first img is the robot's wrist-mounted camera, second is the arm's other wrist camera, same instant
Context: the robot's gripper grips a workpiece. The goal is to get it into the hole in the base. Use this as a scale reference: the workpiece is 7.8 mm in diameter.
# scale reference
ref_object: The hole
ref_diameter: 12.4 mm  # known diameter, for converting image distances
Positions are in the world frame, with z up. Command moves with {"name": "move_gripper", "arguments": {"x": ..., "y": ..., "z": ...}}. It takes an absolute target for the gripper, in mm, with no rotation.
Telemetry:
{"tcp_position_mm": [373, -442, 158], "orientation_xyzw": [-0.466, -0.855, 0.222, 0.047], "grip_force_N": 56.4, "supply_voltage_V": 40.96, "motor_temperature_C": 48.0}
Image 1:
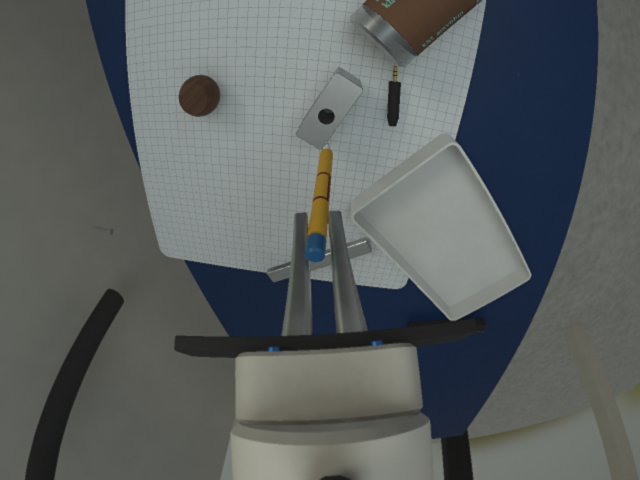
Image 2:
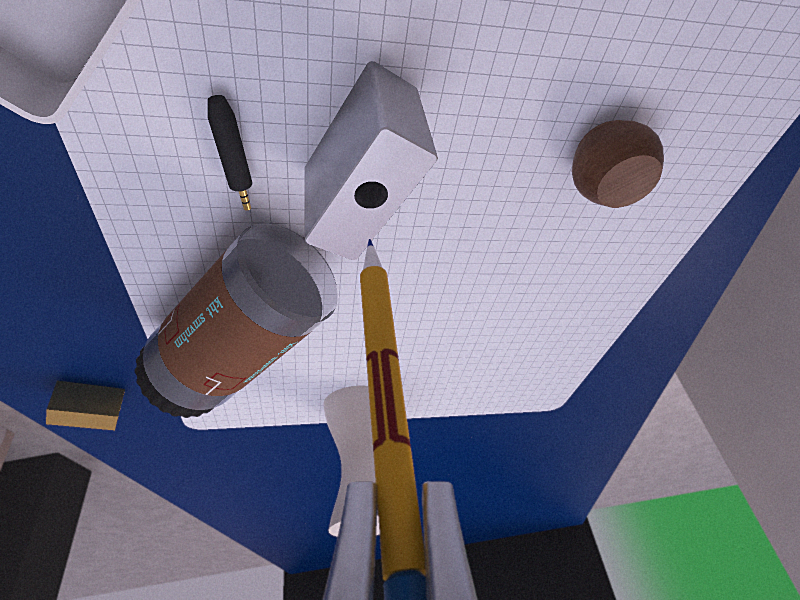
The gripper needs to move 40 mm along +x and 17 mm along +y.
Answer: {"name": "move_gripper", "arguments": {"x": 413, "y": -425, "z": 158}}
